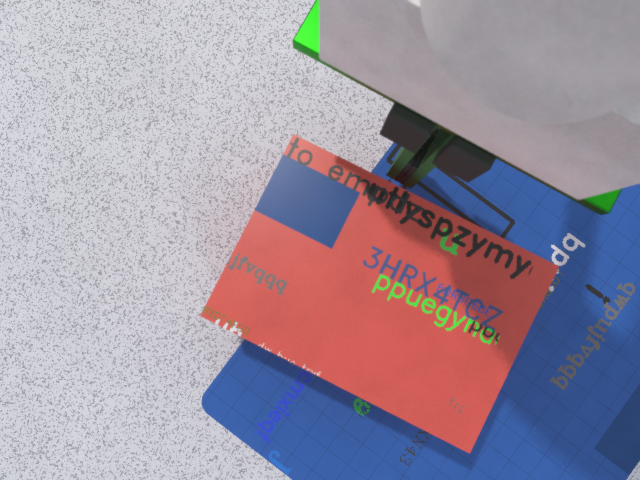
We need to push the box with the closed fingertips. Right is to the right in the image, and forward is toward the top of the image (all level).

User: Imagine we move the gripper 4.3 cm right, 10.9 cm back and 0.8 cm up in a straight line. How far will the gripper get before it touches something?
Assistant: About 1.5 cm
